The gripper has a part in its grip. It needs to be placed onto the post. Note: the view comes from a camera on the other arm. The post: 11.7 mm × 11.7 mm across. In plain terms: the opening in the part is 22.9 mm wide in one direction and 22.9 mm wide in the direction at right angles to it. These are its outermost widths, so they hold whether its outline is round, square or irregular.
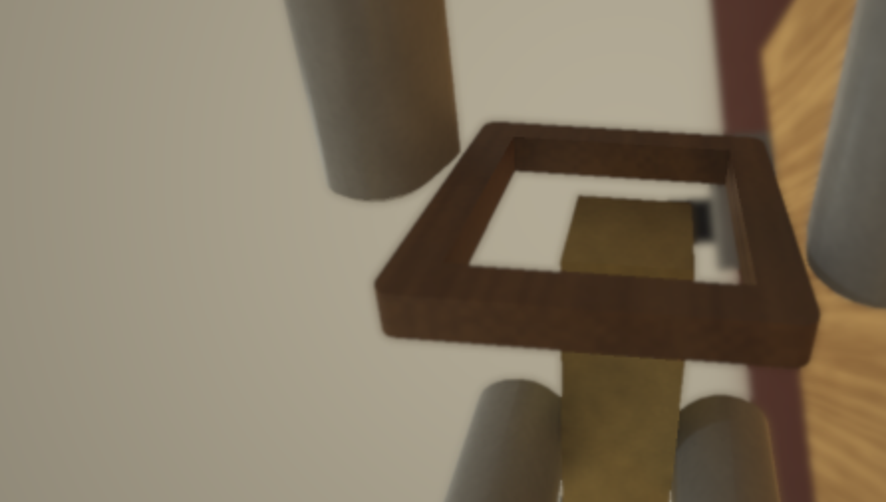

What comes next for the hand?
It's lined up and straight, so push it straight on.
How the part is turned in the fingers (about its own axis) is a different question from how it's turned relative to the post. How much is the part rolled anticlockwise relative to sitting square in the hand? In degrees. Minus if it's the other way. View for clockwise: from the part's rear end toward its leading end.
12.3
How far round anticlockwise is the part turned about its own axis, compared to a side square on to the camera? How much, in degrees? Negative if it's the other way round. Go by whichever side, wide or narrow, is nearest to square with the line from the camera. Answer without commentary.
-3.9
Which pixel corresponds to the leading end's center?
(610, 236)
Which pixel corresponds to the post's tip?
(631, 229)
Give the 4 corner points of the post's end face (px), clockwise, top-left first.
(577, 194), (691, 202), (695, 270), (559, 260)
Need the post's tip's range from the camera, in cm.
5.9 cm
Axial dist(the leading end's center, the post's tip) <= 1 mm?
yes
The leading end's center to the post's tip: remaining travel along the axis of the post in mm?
0.2 mm
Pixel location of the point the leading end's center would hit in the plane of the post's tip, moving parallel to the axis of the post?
(610, 237)
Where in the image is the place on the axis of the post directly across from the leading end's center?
(631, 227)
